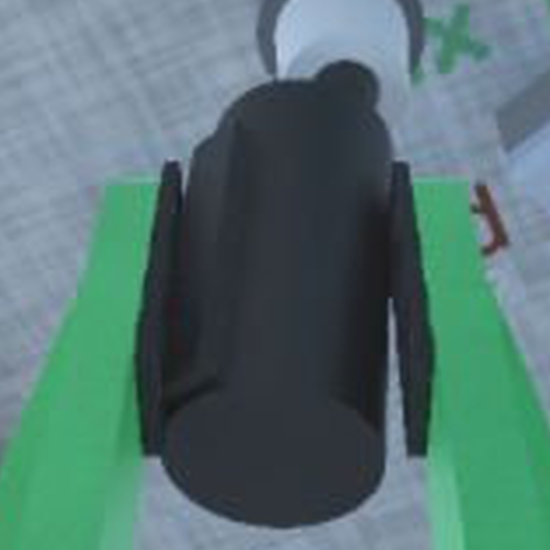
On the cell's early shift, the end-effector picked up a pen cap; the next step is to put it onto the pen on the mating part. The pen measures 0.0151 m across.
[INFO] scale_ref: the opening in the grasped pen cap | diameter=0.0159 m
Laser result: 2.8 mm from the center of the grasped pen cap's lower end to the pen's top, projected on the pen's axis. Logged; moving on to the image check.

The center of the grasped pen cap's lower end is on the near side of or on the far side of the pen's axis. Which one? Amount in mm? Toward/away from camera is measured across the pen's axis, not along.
0 mm
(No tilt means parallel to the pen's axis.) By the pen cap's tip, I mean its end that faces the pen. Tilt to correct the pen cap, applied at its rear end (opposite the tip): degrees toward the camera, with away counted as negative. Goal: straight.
8.4°
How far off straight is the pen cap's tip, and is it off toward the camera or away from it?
8.4°, toward the camera
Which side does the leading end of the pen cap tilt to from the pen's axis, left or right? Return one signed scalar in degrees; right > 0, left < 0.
4.1
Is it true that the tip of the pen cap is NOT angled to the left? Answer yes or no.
yes
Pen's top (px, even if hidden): (348, 133)
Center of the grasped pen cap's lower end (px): (302, 150)
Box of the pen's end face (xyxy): [325, 113, 370, 153]
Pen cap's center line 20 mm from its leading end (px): (289, 290)
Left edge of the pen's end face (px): (325, 134)
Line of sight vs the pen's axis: 29.0 deg
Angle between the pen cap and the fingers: 9.3 deg
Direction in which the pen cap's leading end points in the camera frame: [0.07, -0.66, 0.75]
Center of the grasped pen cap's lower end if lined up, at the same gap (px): (349, 147)
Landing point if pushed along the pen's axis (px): (302, 136)
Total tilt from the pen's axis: 9.3 deg
